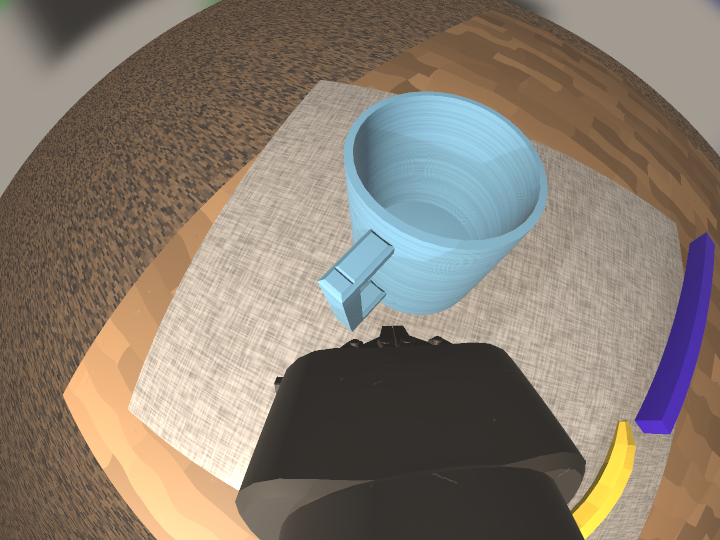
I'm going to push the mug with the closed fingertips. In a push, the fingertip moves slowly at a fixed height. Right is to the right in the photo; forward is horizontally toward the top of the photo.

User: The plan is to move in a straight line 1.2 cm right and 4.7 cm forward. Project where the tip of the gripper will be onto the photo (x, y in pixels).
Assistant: (409, 262)

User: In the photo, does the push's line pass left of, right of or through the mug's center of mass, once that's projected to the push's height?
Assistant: Through it

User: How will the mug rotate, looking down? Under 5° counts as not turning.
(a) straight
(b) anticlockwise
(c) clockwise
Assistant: a

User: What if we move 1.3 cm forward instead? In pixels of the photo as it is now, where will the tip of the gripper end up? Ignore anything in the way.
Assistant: (391, 317)
